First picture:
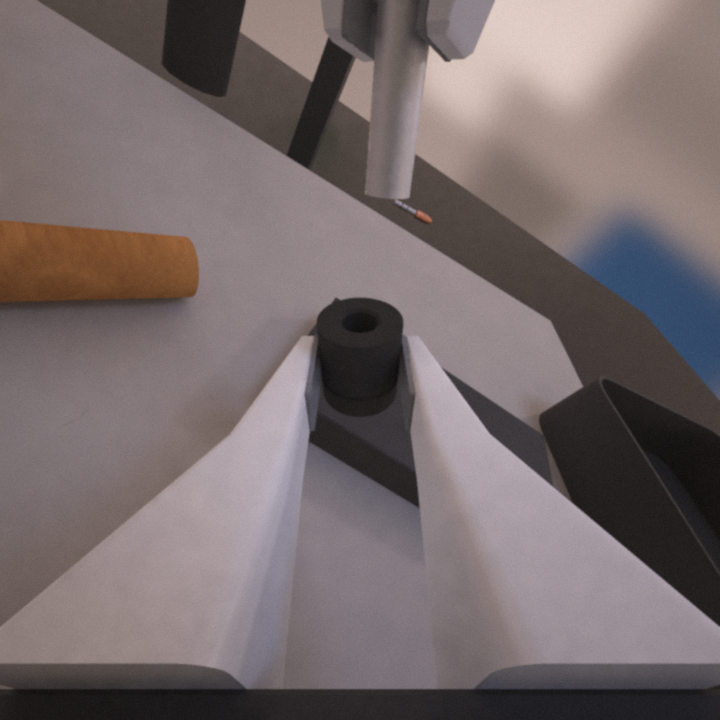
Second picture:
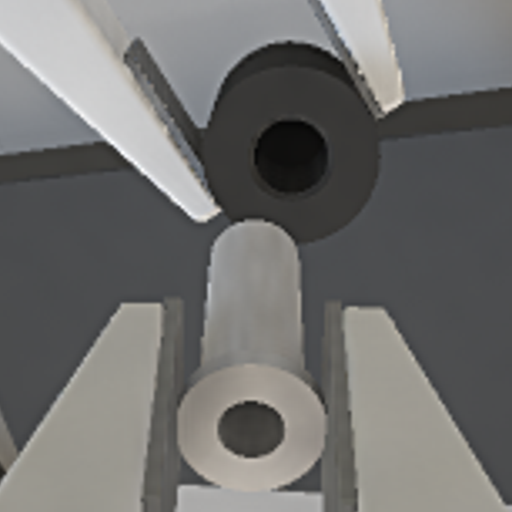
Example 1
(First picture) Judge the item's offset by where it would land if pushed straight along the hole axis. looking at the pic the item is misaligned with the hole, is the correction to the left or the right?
to the left
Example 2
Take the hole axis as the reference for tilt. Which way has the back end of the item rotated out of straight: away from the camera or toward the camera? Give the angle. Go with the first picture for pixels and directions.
Away from the camera, 8°
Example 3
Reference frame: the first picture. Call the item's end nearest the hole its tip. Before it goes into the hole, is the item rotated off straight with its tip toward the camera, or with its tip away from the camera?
It's rotated with its tip toward the camera.
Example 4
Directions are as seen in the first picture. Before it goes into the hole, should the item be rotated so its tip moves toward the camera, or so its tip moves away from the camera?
It should be rotated so its tip moves away from the camera.
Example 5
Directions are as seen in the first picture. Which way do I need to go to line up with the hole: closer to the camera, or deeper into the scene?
Closer to the camera.
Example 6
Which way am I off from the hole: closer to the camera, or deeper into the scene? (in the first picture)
Deeper into the scene.
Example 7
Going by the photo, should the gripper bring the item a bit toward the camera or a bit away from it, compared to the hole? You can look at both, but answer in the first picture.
A bit toward the camera, 1.7 mm.
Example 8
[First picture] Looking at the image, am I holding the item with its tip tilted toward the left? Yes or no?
Yes
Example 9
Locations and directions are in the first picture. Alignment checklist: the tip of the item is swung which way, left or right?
left
